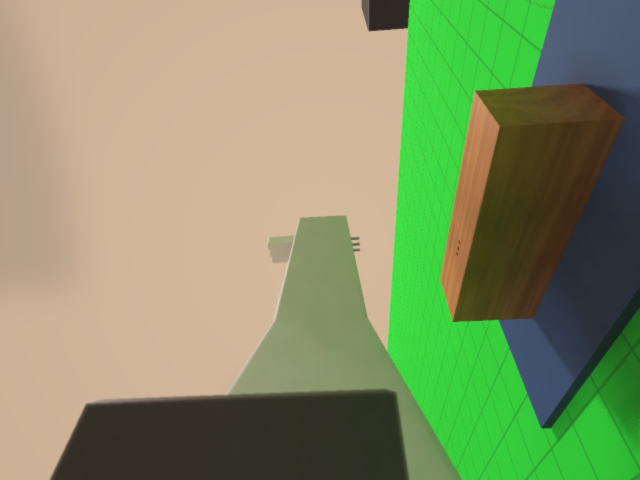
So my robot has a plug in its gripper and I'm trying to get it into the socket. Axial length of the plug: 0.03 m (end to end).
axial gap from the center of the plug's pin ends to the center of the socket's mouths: 31 mm
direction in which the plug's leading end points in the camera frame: [0.99, -0.07, -0.09]
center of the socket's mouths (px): (458, 248)
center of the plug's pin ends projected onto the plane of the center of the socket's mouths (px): (454, 239)
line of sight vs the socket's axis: 74°
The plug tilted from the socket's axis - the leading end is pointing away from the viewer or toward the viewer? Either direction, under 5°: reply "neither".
neither
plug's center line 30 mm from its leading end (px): (271, 250)
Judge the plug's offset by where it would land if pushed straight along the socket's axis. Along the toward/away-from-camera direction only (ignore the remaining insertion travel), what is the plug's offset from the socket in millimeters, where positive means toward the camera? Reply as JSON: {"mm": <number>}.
{"mm": -3}
